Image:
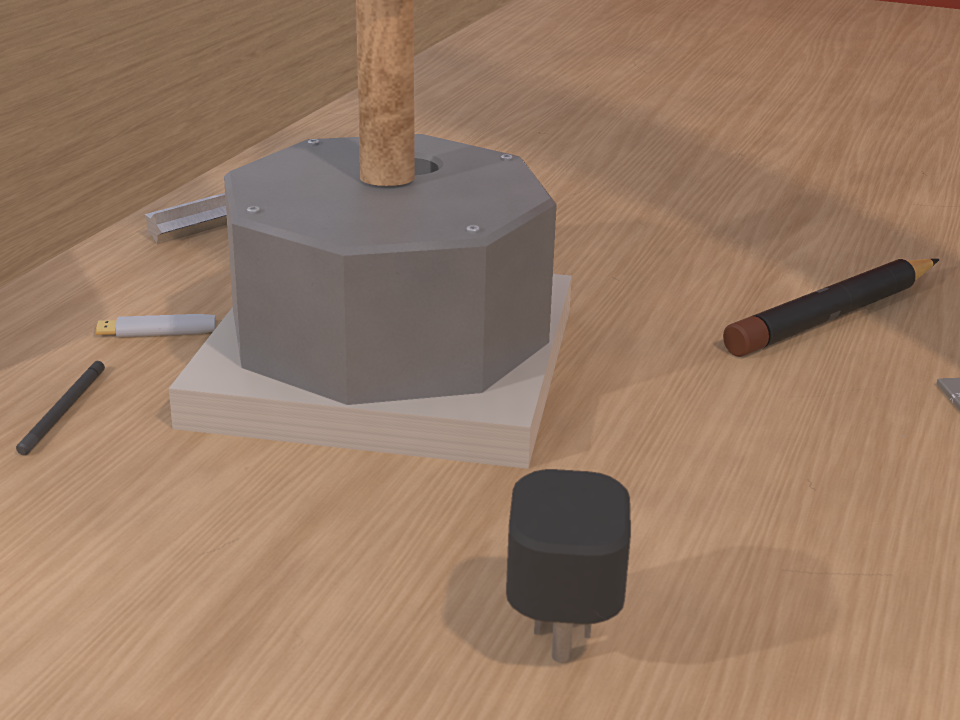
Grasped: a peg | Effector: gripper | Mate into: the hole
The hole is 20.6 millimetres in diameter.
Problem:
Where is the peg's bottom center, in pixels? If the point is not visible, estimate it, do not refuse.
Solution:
(387, 178)

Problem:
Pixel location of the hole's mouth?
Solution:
(408, 163)

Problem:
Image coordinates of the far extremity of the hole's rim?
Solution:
(408, 153)

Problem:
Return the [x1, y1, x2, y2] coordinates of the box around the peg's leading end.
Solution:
[360, 170, 414, 185]

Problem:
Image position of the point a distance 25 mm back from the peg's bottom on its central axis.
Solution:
(386, 101)

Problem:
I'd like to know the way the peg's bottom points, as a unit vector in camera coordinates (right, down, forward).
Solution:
[-0.01, 0.92, 0.40]

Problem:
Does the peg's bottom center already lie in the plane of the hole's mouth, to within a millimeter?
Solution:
yes

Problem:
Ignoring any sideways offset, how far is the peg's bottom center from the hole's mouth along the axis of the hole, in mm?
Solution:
0.8 mm

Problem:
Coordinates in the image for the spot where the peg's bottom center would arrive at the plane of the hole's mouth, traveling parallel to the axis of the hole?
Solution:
(387, 180)

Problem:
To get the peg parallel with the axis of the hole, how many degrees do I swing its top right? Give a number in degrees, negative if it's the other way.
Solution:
0.4

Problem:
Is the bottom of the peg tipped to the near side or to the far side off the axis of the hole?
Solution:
near side

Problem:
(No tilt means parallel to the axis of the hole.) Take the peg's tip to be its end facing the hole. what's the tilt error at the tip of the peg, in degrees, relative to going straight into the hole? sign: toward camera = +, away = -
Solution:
+4.0°

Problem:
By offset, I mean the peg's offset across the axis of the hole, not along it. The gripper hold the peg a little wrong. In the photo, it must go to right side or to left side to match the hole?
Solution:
Right side

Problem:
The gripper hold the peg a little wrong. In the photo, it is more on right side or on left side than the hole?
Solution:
Left side

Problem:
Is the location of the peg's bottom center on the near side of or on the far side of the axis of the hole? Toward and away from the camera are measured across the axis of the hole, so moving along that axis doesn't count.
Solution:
near side

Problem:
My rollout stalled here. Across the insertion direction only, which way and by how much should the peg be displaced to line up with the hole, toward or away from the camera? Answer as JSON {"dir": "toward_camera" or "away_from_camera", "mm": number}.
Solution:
{"dir": "away_from_camera", "mm": 16.4}
